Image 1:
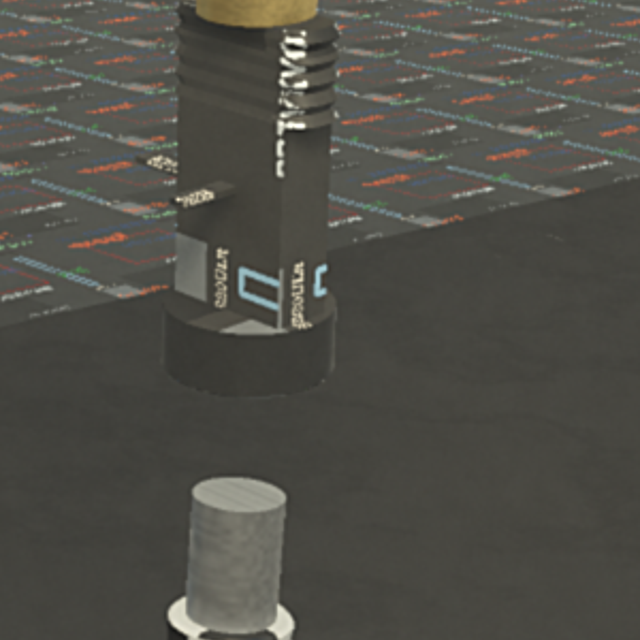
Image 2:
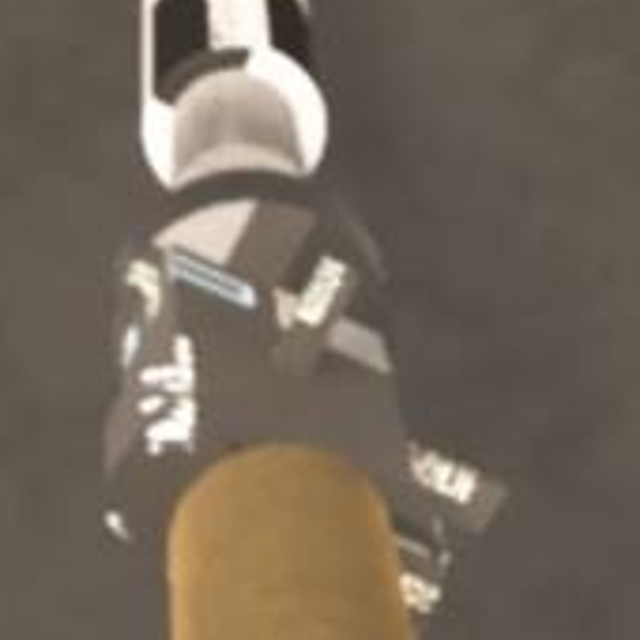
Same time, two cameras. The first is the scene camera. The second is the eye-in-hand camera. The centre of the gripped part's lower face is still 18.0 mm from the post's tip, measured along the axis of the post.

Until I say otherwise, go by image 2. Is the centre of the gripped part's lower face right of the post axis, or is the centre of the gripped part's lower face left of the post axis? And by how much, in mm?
0.0 mm
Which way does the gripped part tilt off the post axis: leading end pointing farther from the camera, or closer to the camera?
Farther
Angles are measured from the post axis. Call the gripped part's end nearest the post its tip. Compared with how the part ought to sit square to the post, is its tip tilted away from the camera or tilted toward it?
Away from the camera
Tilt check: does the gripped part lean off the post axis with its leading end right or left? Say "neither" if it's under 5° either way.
neither
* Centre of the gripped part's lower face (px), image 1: (247, 364)
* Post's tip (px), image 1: (239, 494)
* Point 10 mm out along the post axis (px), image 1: (244, 421)
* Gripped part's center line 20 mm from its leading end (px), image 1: (250, 215)
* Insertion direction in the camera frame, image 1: [-0.03, 0.96, 0.29]
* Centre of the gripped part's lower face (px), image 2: (247, 295)
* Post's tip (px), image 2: (240, 208)
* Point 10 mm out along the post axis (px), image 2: (244, 258)
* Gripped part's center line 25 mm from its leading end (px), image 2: (263, 418)
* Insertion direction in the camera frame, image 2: [-0.02, -0.45, 0.89]
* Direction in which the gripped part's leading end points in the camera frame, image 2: [-0.03, -0.37, 0.93]
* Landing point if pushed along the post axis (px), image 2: (240, 202)
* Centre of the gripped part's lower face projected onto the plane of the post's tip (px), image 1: (238, 495)
